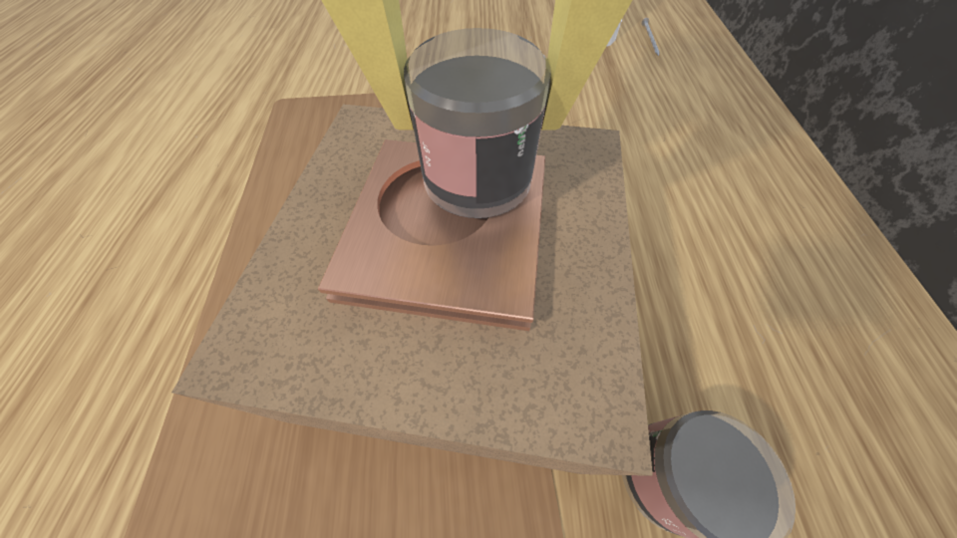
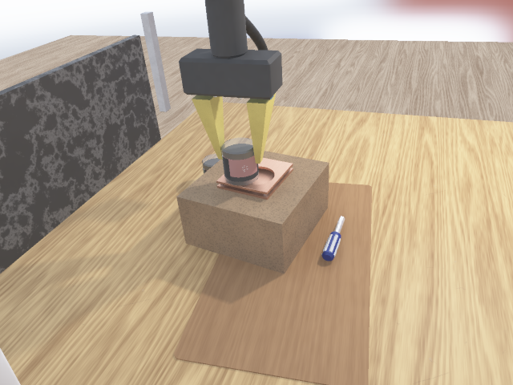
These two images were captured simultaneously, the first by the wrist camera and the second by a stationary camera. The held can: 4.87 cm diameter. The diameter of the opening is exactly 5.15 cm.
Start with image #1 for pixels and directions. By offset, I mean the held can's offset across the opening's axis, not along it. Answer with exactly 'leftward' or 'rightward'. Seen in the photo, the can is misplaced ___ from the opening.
rightward
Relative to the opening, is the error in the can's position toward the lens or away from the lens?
Away from the lens
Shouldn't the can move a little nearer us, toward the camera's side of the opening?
Yes
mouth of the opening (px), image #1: [436, 197]
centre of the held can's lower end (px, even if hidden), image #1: [477, 179]
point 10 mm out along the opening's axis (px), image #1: [433, 181]
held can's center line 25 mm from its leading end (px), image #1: [477, 132]
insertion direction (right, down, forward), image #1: [0.00, 0.52, 0.86]
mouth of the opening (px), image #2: [256, 175]
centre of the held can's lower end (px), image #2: [242, 177]
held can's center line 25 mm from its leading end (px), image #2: [240, 162]
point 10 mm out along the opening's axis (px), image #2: [256, 169]
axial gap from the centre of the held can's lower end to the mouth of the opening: 0.2 mm
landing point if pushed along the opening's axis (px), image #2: [242, 177]
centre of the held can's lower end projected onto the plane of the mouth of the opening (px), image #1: [477, 179]
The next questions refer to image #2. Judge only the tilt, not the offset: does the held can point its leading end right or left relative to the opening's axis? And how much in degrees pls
0°
